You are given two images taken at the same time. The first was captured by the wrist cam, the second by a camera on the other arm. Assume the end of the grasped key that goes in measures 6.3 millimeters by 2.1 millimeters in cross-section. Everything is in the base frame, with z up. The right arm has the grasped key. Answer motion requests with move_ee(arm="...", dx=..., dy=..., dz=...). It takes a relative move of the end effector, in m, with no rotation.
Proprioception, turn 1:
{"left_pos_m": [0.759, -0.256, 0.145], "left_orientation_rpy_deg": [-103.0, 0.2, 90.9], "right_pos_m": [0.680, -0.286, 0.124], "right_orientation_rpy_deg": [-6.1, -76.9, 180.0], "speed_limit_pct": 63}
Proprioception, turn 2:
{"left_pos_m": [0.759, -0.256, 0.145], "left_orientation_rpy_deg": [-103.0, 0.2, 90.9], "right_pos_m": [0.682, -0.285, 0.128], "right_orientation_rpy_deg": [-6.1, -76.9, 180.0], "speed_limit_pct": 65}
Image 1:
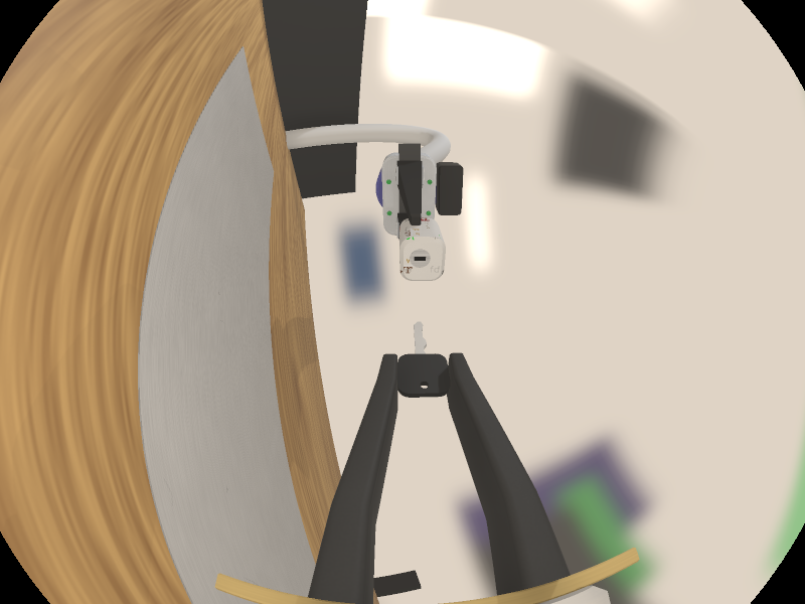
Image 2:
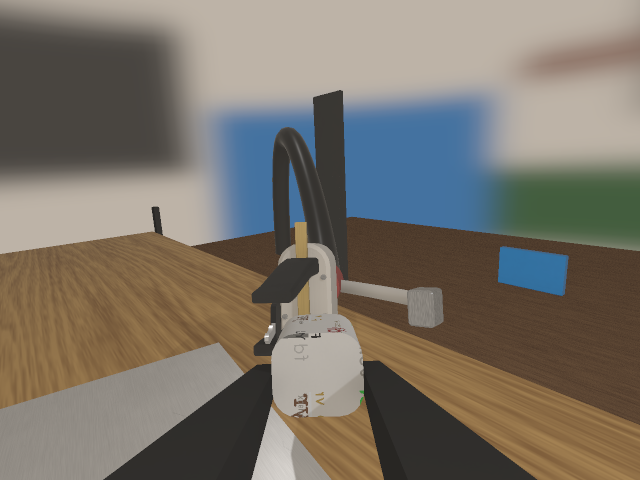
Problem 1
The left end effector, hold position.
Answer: move_ee(arm="left", dx=0.000, dy=0.000, dz=0.000)

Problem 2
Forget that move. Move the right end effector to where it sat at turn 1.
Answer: move_ee(arm="right", dx=-0.002, dy=-0.001, dz=-0.004)
